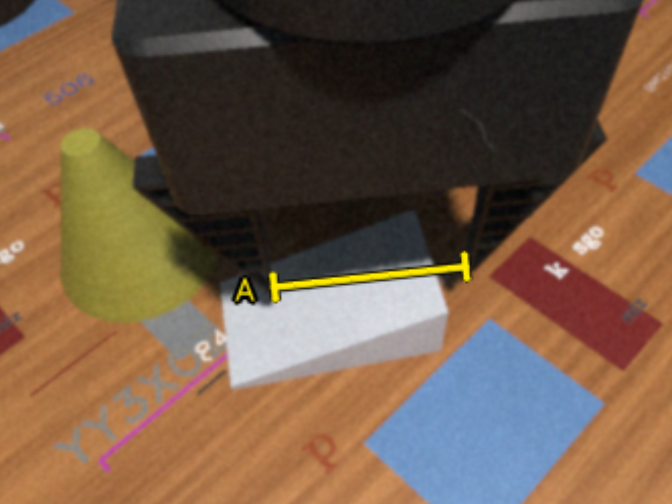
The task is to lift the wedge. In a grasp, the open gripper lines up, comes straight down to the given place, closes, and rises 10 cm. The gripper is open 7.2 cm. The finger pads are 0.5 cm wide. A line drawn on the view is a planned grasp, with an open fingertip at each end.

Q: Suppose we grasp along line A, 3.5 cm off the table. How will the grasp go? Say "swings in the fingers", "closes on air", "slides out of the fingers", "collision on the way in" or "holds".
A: closes on air
